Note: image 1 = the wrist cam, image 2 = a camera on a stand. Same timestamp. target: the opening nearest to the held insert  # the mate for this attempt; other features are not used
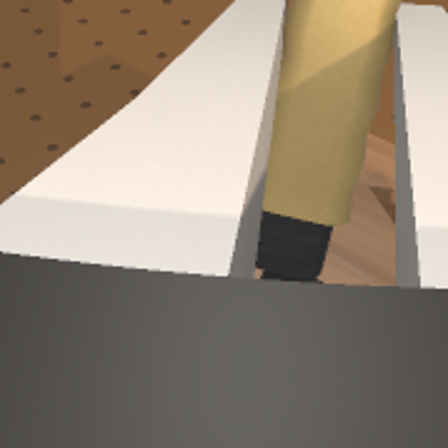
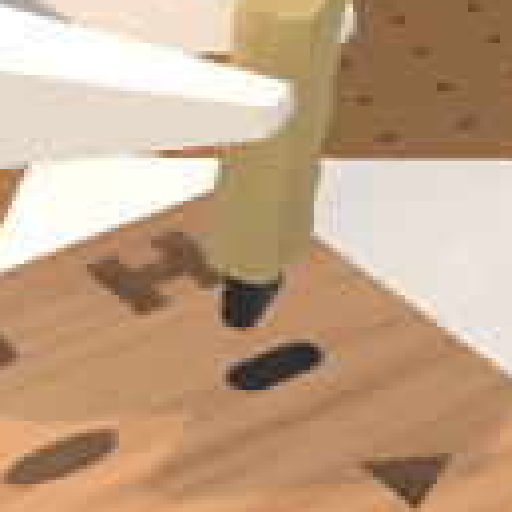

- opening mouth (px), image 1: x=298, y=287
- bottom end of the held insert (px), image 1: x=284, y=267
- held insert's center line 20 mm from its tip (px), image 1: x=308, y=163
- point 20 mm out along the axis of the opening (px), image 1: x=301, y=203
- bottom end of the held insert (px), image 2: x=250, y=300
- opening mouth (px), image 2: x=275, y=365
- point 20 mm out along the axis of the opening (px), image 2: x=265, y=244
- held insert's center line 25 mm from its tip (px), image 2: x=268, y=171
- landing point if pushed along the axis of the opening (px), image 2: x=255, y=352
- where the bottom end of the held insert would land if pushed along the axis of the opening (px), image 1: x=283, y=302

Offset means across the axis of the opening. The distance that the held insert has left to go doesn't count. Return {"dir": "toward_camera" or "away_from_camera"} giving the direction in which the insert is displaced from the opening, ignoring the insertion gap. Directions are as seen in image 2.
{"dir": "away_from_camera"}

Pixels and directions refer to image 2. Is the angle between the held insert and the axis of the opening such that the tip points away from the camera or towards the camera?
away

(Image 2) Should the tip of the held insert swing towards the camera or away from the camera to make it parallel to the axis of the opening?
towards

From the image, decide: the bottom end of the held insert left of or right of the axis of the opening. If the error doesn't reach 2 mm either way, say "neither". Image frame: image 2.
left

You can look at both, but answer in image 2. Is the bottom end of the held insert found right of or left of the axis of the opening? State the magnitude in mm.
3 mm left

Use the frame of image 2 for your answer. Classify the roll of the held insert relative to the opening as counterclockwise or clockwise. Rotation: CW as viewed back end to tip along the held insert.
counterclockwise

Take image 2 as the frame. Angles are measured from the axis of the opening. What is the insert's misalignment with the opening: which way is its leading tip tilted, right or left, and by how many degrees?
Left, 9 degrees

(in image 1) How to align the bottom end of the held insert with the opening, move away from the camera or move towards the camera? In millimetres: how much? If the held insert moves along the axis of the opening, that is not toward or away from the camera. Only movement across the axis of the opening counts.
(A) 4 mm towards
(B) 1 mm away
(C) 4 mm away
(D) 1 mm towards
C

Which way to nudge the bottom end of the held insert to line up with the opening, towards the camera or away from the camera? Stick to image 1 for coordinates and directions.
away

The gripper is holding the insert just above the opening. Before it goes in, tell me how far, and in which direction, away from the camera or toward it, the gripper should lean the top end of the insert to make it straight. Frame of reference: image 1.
13 degrees, toward the camera

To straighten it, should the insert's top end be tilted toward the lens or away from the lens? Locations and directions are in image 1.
Toward the lens, 13 degrees.
